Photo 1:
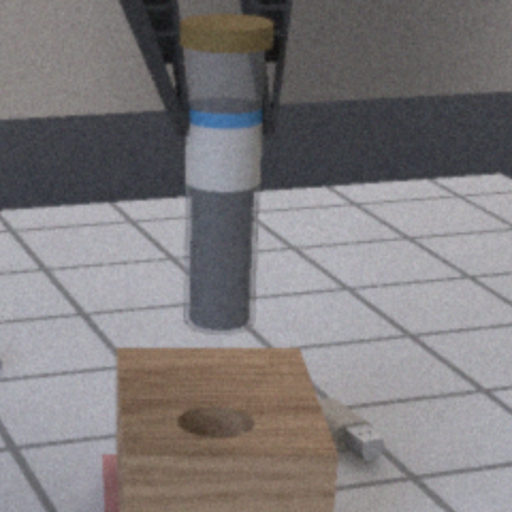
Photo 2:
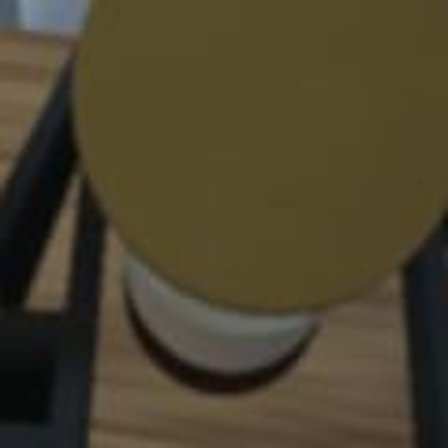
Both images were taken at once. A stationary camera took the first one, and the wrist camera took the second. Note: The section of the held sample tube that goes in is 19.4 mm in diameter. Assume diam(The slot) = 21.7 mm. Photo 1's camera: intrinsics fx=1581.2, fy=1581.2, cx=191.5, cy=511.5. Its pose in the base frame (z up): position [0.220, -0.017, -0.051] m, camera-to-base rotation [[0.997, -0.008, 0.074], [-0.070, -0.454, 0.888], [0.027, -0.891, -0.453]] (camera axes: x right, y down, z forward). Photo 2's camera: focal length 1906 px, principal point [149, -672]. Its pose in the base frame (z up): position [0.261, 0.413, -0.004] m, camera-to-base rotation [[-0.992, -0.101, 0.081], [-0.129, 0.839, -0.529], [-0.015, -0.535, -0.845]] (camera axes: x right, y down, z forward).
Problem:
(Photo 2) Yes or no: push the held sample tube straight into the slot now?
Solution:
Yes. It's lined up and straight, so push it straight in.
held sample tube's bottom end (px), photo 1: [219, 323]
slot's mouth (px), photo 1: [215, 421]
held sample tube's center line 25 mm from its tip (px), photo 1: [221, 235]
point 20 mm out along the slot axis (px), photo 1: [218, 355]
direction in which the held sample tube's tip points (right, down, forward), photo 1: [-0.02, 0.89, 0.45]
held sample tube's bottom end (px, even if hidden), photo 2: [228, 254]
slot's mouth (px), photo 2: [223, 280]
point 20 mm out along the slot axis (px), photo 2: [227, 257]
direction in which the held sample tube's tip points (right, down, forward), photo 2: [0.00, 0.53, 0.85]
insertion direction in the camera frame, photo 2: [0.01, 0.53, 0.84]
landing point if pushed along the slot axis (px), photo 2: [223, 287]
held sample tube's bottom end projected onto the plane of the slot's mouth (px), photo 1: [215, 420]
